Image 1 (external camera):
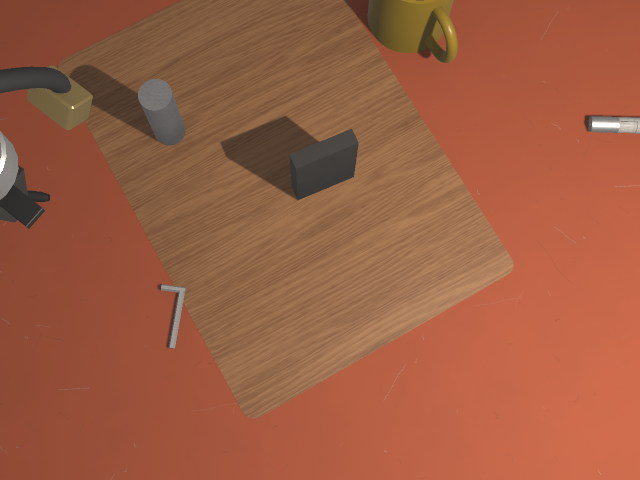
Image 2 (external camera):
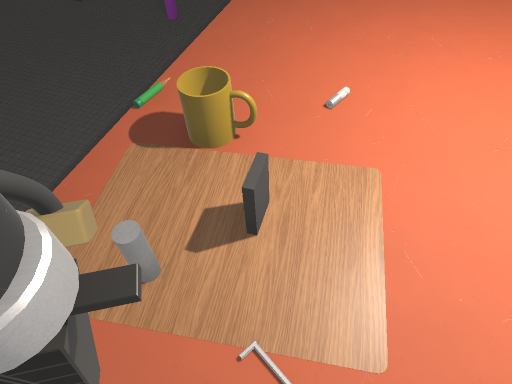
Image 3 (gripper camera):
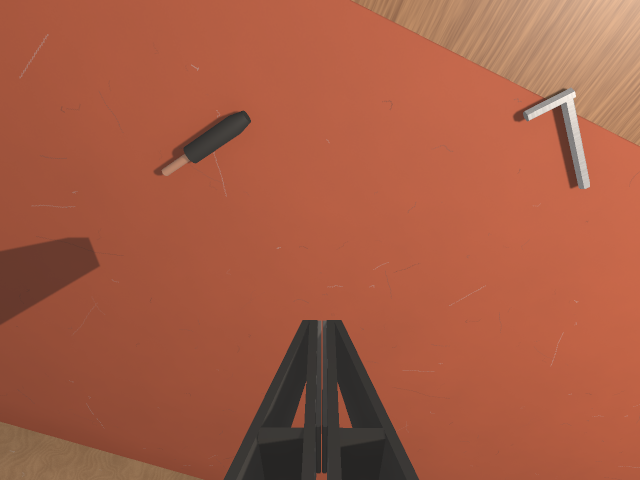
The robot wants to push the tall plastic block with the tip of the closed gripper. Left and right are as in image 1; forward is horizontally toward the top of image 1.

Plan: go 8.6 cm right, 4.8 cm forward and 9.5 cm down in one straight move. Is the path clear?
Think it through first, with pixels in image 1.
Path of the gripper's tip: (17, 210) to (156, 188)
Height above the table: 11.5 cm to 2.0 cm
Nothing is in the way.
Answer: Yes.
